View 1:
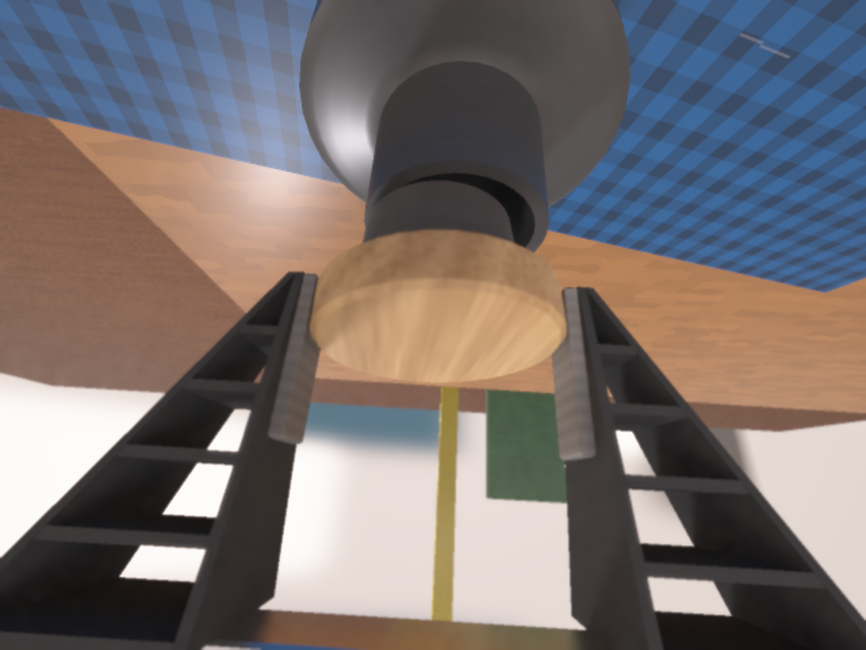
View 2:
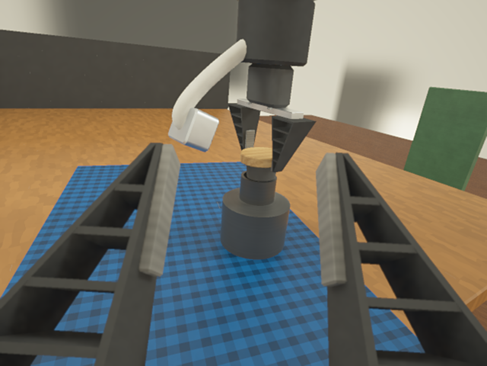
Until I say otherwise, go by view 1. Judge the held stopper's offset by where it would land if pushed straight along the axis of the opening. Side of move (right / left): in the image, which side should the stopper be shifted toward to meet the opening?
Right

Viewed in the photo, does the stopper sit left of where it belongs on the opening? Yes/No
Yes

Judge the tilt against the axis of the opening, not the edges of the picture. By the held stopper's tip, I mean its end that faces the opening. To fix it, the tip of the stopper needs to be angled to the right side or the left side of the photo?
It needs to be angled to the right side.

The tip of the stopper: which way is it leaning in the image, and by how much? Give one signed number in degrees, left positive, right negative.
3°

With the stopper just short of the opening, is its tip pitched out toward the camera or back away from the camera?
Back away from the camera
